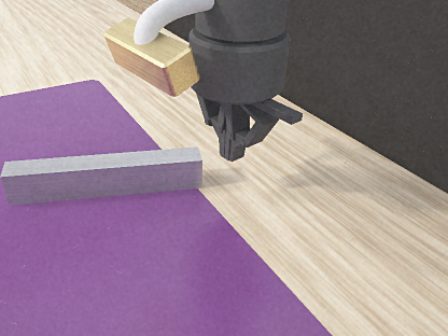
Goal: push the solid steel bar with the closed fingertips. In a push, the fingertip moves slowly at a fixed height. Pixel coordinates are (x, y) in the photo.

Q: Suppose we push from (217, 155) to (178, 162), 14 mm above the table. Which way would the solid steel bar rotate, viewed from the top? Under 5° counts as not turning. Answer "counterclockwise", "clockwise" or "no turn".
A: no turn

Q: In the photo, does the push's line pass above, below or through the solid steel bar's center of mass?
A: Through it

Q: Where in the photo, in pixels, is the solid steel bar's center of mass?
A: (106, 175)

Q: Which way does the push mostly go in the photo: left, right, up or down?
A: left
